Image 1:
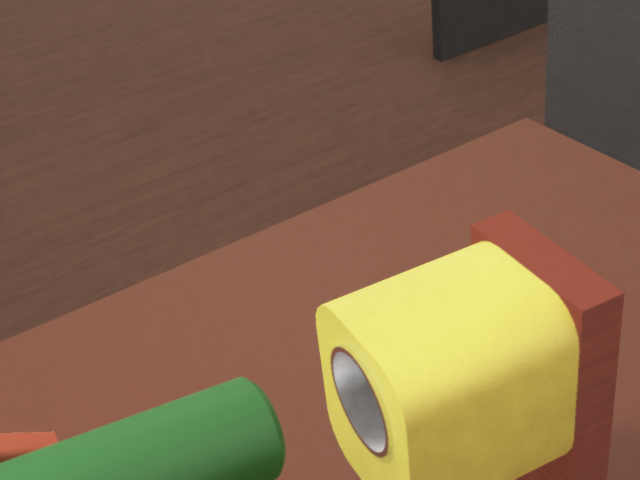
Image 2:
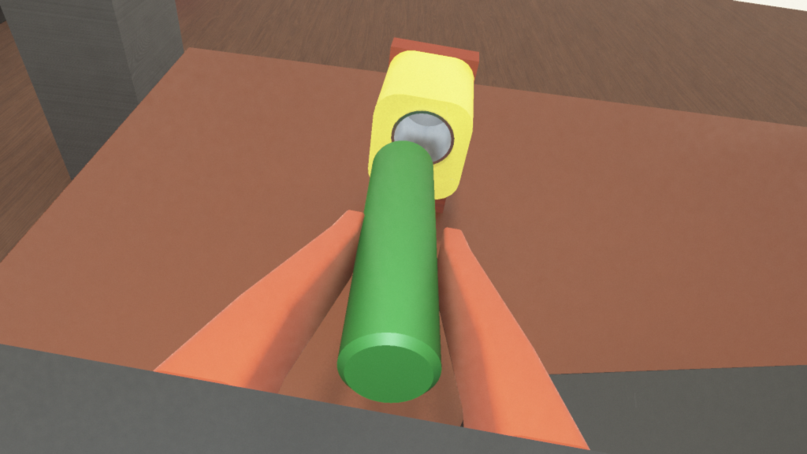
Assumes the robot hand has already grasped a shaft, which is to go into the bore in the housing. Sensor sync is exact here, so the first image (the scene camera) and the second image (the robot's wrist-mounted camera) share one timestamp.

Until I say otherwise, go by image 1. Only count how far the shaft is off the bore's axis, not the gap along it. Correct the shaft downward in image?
Yes
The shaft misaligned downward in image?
No
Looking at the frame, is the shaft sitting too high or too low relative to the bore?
Too high
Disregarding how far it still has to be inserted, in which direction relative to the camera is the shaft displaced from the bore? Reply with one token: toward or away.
away
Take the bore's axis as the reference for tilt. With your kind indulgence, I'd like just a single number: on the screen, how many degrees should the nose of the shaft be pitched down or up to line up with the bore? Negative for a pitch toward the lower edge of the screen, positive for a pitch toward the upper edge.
+2°
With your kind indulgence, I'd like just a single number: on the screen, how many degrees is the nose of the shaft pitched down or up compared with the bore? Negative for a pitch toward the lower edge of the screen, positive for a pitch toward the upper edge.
-2°
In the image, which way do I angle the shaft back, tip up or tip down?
Tip up
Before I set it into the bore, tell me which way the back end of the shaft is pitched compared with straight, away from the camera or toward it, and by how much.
Toward the camera by 8°
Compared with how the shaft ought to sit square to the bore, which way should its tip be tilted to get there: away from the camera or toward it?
Toward it
